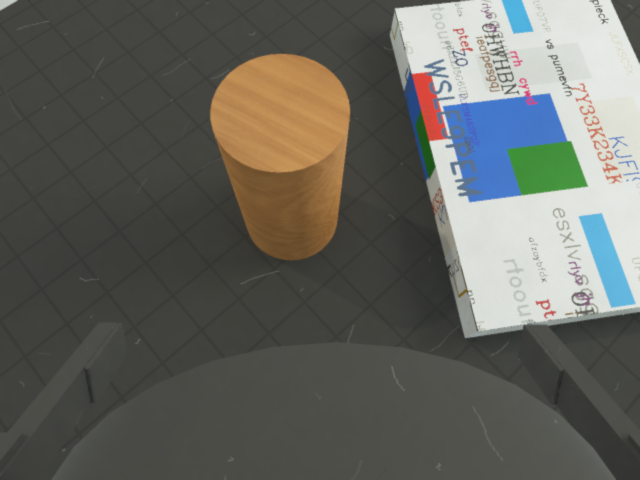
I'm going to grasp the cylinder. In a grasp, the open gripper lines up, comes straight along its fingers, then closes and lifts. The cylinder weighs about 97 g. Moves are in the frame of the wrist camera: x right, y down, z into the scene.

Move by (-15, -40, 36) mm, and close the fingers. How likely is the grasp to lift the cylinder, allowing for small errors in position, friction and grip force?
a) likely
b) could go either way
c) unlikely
c

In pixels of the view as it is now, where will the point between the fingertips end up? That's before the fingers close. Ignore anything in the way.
(277, 193)

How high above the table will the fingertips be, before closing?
88 mm

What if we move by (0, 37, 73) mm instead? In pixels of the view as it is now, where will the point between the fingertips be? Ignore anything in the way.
(322, 395)

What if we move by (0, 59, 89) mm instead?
(322, 434)

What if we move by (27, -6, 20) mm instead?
(414, 306)

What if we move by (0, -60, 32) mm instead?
(322, 131)
